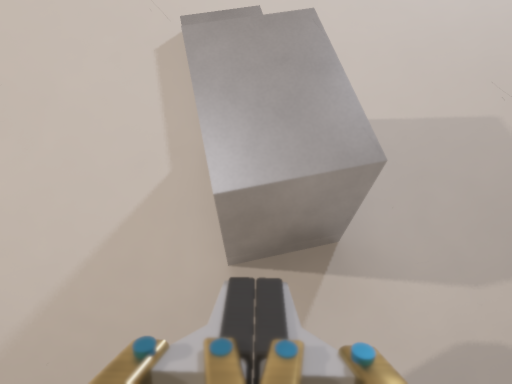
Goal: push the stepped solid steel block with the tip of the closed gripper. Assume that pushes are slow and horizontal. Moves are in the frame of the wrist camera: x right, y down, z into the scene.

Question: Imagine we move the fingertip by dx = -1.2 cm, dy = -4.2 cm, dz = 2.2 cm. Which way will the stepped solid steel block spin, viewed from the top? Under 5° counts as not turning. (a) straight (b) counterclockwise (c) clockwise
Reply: c
